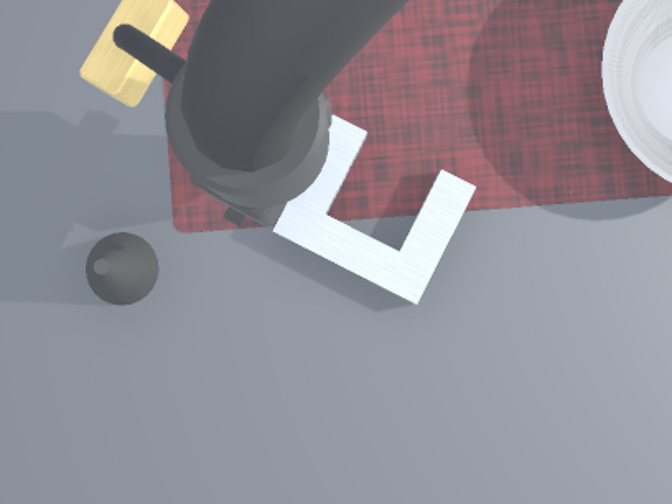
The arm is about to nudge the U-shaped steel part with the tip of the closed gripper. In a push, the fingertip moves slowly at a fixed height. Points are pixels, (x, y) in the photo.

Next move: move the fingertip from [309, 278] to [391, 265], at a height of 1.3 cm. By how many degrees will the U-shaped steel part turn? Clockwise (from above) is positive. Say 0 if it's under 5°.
-15
